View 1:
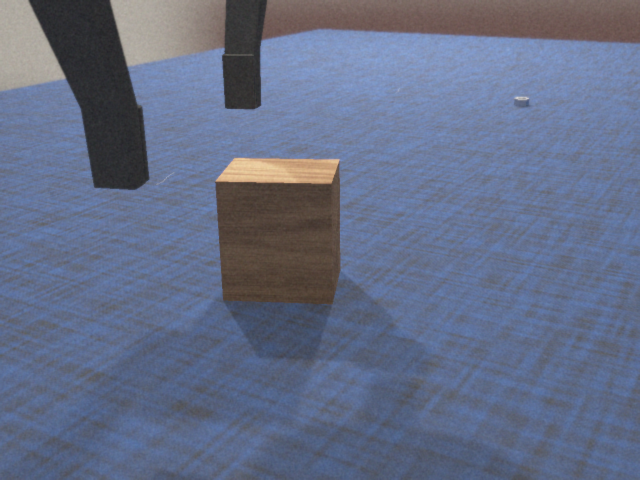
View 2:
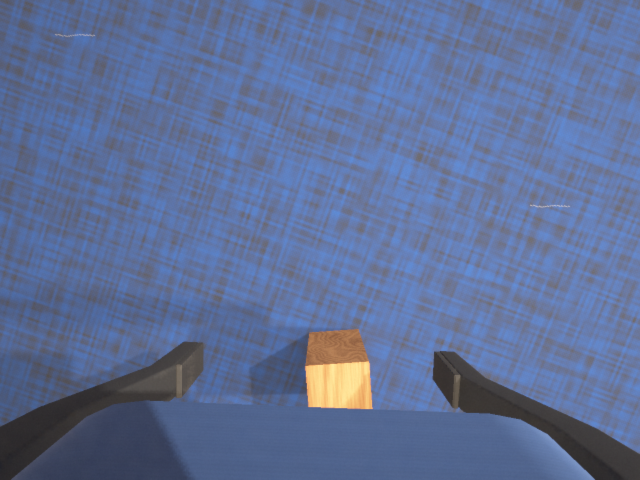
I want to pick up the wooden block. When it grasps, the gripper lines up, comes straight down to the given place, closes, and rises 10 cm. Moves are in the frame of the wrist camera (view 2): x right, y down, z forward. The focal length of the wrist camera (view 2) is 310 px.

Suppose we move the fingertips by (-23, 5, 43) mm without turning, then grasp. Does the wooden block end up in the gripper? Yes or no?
No
